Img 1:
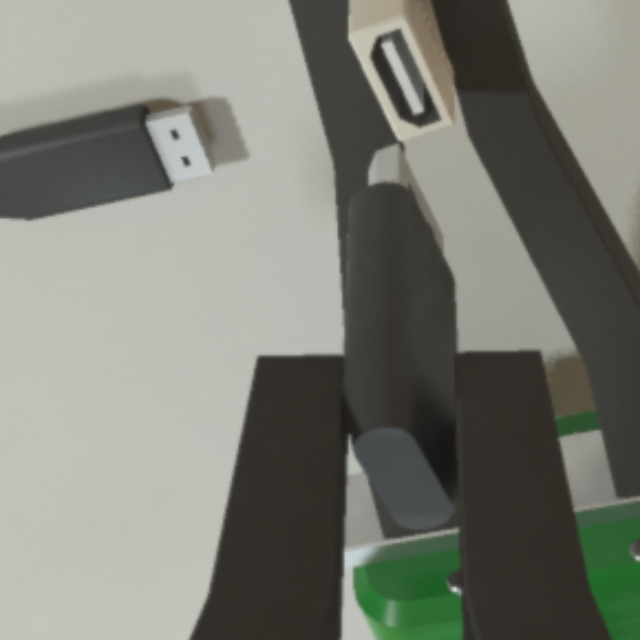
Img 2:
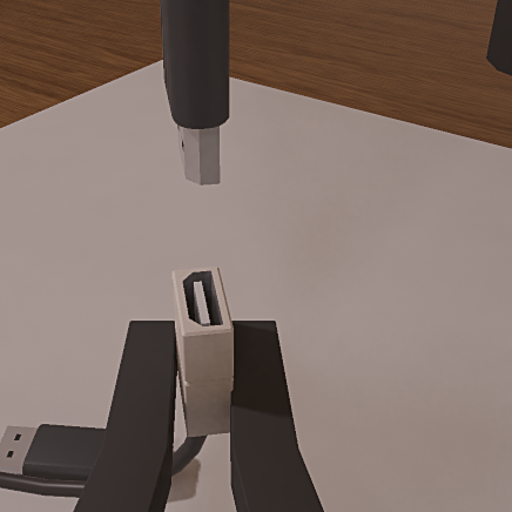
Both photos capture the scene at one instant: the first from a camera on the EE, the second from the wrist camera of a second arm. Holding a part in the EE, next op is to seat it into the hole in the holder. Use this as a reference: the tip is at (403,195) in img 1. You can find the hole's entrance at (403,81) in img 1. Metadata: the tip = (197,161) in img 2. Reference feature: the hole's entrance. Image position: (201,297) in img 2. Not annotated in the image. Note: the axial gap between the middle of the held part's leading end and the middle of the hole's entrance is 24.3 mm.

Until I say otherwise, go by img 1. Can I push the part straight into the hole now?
Yes. It's lined up and straight, so push it straight in.

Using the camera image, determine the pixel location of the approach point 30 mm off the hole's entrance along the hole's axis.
(403,225)

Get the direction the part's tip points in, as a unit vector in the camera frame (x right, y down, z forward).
[-0.01, -0.69, 0.73]

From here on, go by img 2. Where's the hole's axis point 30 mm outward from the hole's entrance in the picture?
(196,123)

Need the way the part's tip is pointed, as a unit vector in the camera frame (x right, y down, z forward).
[0.01, 0.76, 0.65]

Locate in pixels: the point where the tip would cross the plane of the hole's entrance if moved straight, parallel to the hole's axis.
(201,297)

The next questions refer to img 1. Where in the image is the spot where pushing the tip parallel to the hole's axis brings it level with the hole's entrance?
(403,81)

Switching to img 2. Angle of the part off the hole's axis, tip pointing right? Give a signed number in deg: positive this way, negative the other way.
0
